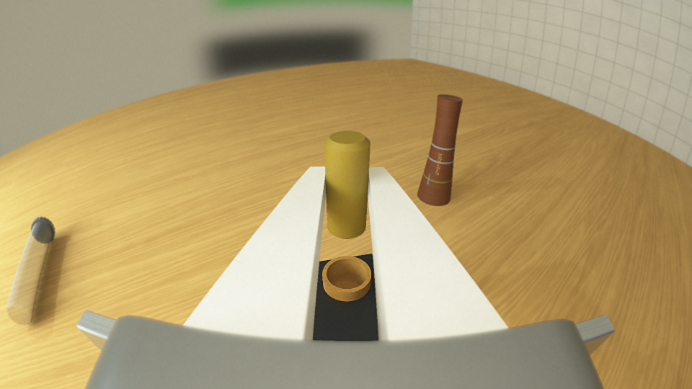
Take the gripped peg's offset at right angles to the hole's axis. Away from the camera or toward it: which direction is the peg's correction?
Toward the camera.
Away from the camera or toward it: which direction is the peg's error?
Away from the camera.
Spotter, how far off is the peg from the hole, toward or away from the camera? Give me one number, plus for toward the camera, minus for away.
-9 mm
